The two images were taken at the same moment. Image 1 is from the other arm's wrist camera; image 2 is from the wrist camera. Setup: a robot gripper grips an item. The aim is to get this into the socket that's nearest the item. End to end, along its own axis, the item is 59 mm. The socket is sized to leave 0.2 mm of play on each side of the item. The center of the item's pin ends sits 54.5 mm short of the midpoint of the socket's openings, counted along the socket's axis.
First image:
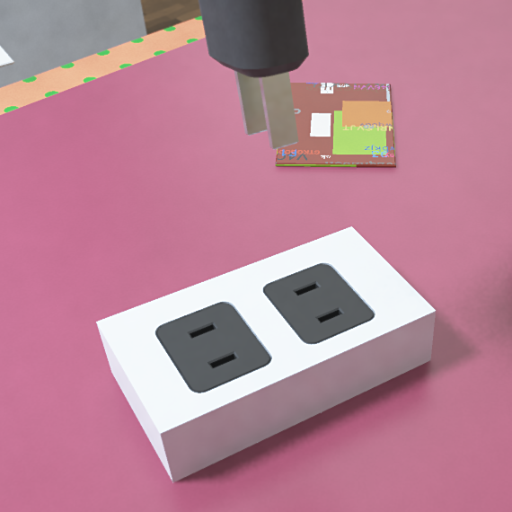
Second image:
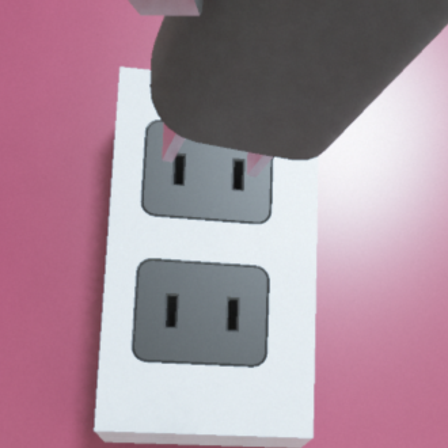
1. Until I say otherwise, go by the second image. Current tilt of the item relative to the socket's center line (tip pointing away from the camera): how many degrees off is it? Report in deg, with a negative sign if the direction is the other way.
2

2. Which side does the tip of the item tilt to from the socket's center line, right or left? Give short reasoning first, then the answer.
Tip at (210, 149)
30 mm back along its center line: (276, 47)
If it were straight, that would be at (215, 30)
The difference has a component of 61.6 px right
At about 8.83 px/mm, that's 61.6 / 8.83 = 7.0 mm
Its top leans asin(7.0 / 30) = 13° that way, so its tip points left
So: Left

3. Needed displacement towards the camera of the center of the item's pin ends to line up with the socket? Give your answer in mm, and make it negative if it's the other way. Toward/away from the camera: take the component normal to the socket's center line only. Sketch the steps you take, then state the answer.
The second image: tip at (210, 149), socket at (202, 312)
The first image: tip at (271, 138), socket at (318, 301)
Let g be the gap along the axis, d the offset away from the second image's camera, and s the offset to the right in the second image
s ≈ 0.2 mm
In the second image it looks 24.1 mm out along the axis: 0.26 g + 0.96 d = 24.1
In the first image it looks 36.8 mm out along the axis: 0.73 g - 0.32 d + 0.6 s = 36.8
Solving: g = 54.8 mm, d = 10.3 mm
So: 10.3
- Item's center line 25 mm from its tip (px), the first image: (253, 22)
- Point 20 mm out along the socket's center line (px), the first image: (316, 244)
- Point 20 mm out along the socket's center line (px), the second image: (203, 284)
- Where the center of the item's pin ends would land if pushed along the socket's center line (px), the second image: (204, 266)
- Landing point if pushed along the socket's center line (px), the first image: (285, 314)

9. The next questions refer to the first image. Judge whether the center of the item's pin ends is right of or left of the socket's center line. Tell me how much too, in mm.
Left, 9.1 mm

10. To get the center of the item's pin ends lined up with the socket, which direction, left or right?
Right

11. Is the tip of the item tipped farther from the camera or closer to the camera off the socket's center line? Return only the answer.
Closer

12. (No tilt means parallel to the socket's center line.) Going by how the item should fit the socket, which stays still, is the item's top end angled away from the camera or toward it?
The top end is angled 13 degrees away from the camera.
